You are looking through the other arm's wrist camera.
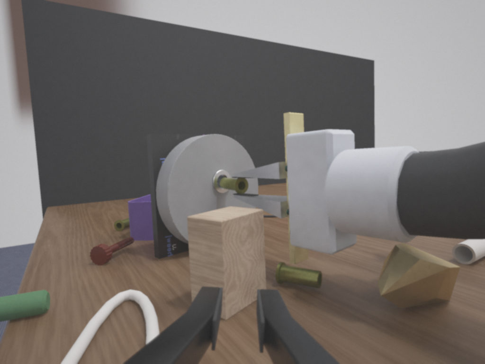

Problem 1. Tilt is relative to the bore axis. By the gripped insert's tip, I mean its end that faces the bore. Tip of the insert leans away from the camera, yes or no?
Yes

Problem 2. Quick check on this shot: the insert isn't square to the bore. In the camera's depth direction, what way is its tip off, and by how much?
Away from the camera, 6.8°

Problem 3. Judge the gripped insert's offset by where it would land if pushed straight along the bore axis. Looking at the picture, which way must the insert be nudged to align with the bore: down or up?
Up

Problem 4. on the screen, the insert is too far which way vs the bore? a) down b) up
a

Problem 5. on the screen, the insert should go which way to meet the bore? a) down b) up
b
